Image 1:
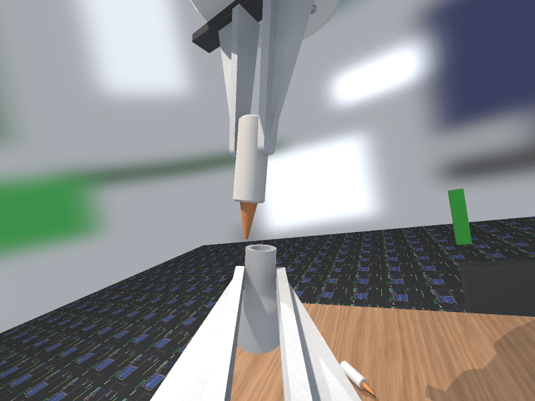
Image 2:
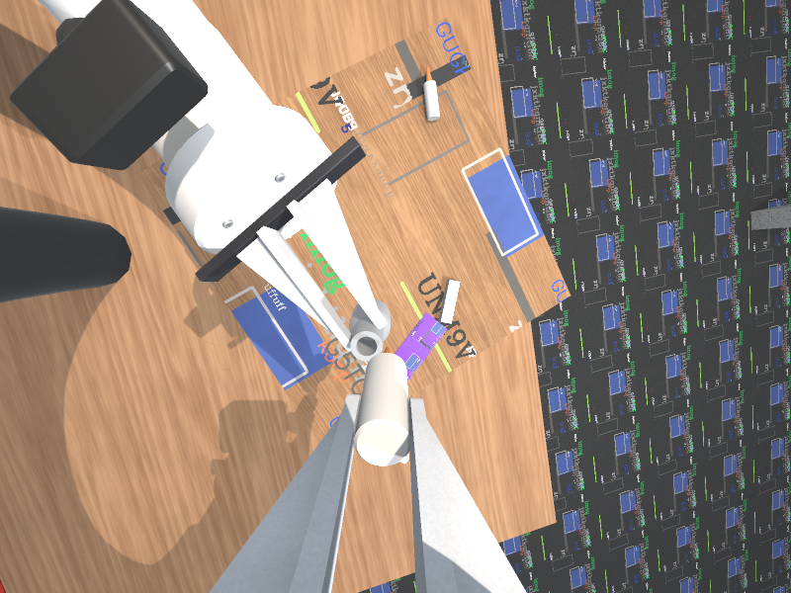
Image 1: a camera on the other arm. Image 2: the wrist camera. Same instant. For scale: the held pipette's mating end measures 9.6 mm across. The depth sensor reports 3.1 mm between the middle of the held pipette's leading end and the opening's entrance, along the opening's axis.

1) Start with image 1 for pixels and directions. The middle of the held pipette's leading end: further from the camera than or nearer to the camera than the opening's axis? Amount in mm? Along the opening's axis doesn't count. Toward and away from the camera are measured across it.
Further, 6.5 mm
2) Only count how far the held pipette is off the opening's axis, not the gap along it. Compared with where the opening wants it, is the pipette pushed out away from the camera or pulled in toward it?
Pushed out
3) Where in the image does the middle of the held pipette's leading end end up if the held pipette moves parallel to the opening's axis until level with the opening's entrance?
(245, 244)
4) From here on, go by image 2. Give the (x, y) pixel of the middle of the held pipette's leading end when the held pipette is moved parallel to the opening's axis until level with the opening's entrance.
(387, 346)
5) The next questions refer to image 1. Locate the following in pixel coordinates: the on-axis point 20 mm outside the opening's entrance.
(262, 208)
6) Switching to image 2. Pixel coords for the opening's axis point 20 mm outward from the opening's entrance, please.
(363, 364)
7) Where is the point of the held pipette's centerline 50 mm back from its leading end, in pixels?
(383, 415)
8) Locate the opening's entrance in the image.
(366, 346)
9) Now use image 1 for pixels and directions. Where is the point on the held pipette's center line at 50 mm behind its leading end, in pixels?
(252, 146)
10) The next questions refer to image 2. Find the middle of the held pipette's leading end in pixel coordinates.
(387, 348)
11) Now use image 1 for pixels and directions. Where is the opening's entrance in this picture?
(261, 247)
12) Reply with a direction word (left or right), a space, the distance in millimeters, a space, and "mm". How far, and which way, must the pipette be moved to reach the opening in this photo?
right 7.9 mm
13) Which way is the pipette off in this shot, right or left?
It's off to the left.
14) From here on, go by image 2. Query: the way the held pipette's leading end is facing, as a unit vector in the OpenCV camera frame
[0.02, -0.30, 0.95]
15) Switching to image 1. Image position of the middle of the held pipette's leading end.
(246, 239)
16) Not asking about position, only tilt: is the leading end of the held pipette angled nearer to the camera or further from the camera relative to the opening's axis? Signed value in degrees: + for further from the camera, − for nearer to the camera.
-1
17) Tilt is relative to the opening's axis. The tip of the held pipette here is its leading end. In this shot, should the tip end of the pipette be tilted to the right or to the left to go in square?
It should be tilted to the right.
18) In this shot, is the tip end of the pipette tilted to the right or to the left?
It's tilted to the left.
